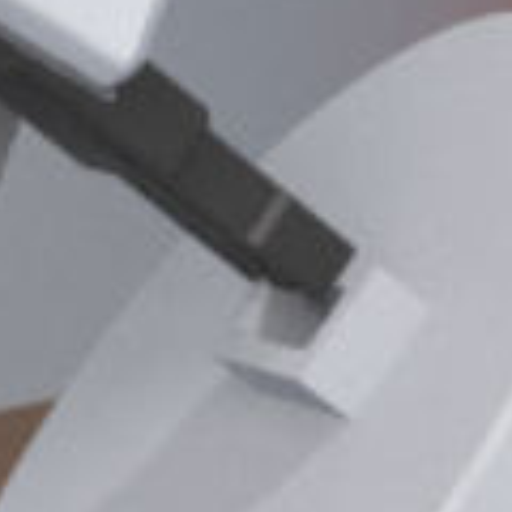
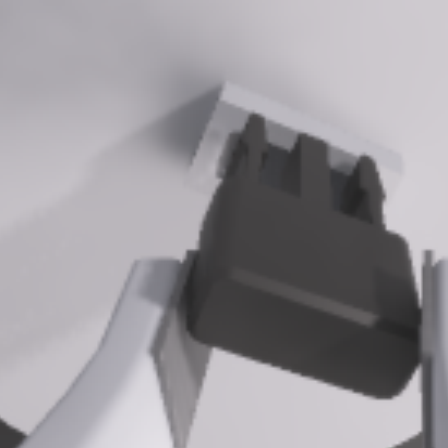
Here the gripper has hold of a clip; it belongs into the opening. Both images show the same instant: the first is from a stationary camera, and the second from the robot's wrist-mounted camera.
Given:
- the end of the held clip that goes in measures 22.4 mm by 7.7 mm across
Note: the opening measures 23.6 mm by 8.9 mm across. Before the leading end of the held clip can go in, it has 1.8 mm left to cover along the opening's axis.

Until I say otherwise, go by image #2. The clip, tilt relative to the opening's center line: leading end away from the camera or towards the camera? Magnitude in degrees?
1 degree towards
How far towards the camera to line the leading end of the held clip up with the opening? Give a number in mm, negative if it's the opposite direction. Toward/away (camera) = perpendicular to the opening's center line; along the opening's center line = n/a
-5.1
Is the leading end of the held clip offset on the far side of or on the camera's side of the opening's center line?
camera's side
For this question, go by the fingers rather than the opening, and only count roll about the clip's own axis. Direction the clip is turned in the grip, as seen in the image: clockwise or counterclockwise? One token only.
clockwise
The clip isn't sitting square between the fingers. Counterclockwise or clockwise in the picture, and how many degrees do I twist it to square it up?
Counterclockwise, 27°
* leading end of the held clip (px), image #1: [302, 265]
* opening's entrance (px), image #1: [289, 310]
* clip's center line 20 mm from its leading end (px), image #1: [178, 166]
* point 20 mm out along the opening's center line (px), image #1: [160, 211]
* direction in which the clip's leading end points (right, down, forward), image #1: [0.74, 0.54, 0.40]
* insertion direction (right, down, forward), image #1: [0.77, 0.55, 0.33]
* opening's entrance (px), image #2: [292, 180]
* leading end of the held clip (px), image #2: [303, 156]
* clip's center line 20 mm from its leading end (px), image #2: [305, 219]
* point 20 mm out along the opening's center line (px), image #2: [281, 240]
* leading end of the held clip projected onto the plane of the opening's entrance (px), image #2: [304, 152]
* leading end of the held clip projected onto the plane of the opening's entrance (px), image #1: [313, 274]
